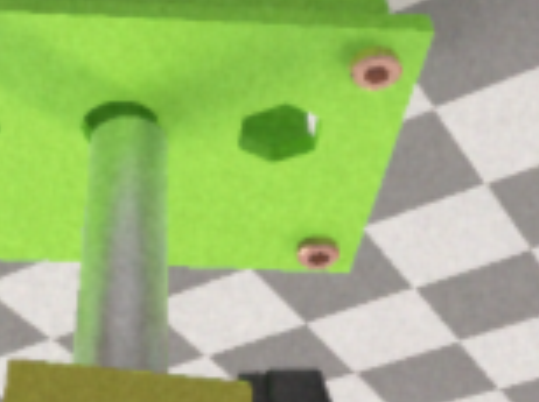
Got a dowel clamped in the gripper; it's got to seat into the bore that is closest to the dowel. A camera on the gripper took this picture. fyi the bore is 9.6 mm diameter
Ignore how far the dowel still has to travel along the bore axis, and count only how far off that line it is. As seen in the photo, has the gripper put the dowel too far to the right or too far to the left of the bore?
It has put it too far to the right.
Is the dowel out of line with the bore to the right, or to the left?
right
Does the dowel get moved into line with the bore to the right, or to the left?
left
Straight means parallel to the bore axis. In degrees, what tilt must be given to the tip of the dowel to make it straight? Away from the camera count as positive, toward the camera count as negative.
-3°
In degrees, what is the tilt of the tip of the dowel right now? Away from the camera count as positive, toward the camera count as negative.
+3°
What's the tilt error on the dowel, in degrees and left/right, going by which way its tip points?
2° right
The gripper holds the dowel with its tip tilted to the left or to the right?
The tip is tilted to the right.
